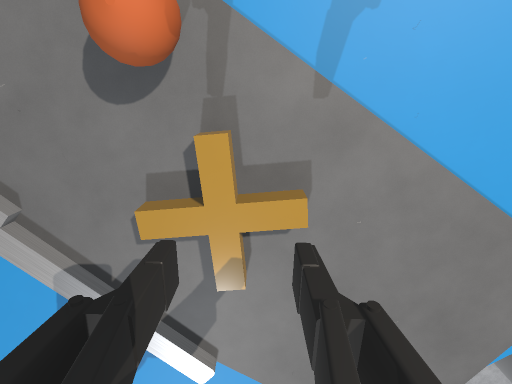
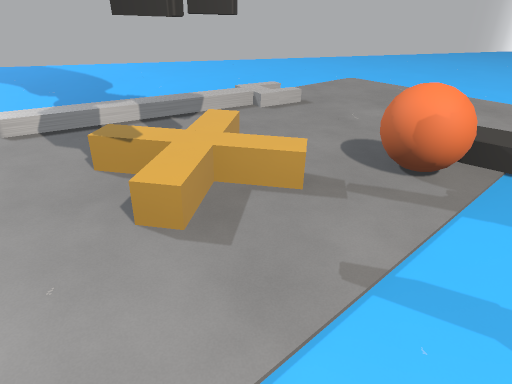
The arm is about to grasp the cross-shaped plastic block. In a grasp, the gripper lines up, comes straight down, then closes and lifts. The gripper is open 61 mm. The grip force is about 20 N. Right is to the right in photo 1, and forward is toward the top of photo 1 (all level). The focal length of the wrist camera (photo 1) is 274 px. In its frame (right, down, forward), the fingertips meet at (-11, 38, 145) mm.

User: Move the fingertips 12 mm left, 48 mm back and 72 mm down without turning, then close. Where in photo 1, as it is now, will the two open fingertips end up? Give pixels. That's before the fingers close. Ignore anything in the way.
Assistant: (192, 265) and (266, 266)

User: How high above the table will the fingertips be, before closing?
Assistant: 16 mm

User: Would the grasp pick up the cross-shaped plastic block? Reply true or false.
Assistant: true
